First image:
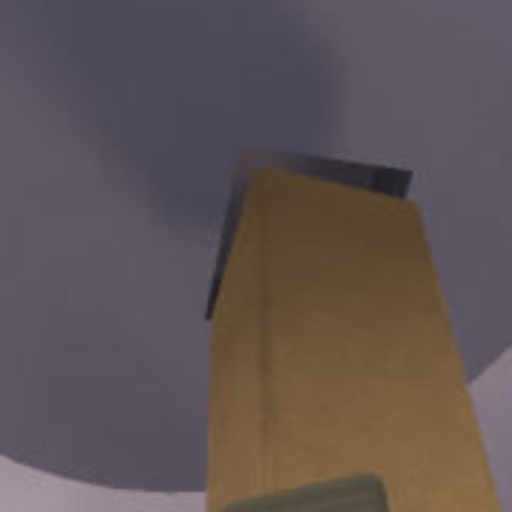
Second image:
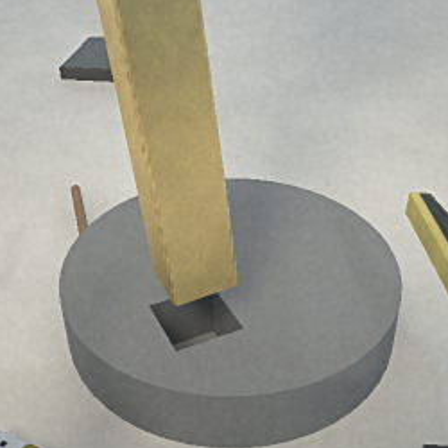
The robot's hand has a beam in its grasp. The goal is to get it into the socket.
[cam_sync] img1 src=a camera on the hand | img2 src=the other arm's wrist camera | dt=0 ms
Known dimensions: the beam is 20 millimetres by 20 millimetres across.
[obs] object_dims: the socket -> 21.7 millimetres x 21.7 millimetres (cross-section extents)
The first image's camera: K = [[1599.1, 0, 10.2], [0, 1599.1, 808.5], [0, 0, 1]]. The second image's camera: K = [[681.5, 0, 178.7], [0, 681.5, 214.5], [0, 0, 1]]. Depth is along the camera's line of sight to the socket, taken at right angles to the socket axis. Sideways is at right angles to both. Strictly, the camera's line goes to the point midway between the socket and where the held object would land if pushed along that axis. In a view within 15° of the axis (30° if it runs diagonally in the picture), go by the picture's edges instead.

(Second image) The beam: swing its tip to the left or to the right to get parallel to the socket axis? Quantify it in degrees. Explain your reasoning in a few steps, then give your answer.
Tip at (195, 276)
50 mm back along its center line: (168, 120)
If it were straight, that would be at (188, 121)
The difference has a component of 20.4 px to the left
At about 3.96 px/mm, that's 20.4 / 3.96 = 5.2 mm
Its back end leans asin(5.2 / 50) = 6° that way, so its tip points to the right
Final answer: 6 degrees left
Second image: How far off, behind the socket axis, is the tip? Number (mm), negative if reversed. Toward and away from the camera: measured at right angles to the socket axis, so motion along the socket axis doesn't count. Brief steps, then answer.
The second image: tip at (195, 276), socket at (195, 316)
The first image: tip at (312, 268), socket at (305, 247)
Let g be the gap along the axis, d the offset away from the second image's camera, and s the offset to the right in the second image
s ≈ 0.6 mm
In the second image it looks 11.6 mm out along the axis: 0.73 g + 0.68 d = 11.6
In the first image it looks 2.5 mm out along the axis: 0.3 g - 0.83 d - 0.46 s = 2.5
Solving: g = 14.2 mm, d = 1.8 mm
Final answer: +1.8
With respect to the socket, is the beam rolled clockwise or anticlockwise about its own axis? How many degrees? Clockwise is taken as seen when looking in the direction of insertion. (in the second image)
3 degrees clockwise
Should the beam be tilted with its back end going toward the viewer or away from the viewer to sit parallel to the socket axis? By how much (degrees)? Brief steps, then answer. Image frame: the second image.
If it were straight, the beam would be seen about 51° from end-on
It's seen about 53° from end-on
Its back end leans 53 - 51 = 2° away from the viewer, so its tip points toward the viewer
Final answer: 2 degrees toward
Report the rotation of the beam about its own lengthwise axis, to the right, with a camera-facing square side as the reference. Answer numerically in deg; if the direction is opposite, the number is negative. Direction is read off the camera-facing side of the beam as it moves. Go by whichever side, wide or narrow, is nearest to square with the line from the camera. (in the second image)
+15
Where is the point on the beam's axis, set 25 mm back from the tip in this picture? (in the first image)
(321, 351)
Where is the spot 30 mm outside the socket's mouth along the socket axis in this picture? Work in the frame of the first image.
(341, 322)
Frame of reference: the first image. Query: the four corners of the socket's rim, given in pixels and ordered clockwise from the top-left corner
(240, 144), (413, 171), (366, 342), (204, 319)
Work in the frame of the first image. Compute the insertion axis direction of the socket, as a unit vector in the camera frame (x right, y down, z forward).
[0.02, -0.57, 0.82]
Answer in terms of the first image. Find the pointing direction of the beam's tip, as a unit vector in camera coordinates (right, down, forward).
[0.11, -0.62, 0.78]
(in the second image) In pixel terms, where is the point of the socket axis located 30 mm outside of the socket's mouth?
(191, 236)
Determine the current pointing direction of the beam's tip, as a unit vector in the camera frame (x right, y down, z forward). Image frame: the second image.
[0.15, 0.84, 0.52]
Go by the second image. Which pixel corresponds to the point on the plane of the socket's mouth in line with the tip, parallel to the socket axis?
(197, 312)
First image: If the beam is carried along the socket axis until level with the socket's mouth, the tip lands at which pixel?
(297, 235)
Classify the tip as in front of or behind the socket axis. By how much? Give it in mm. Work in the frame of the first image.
1.9 mm in front
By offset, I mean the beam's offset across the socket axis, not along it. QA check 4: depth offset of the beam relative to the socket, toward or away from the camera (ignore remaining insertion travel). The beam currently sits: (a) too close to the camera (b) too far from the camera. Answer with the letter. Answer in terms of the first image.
a
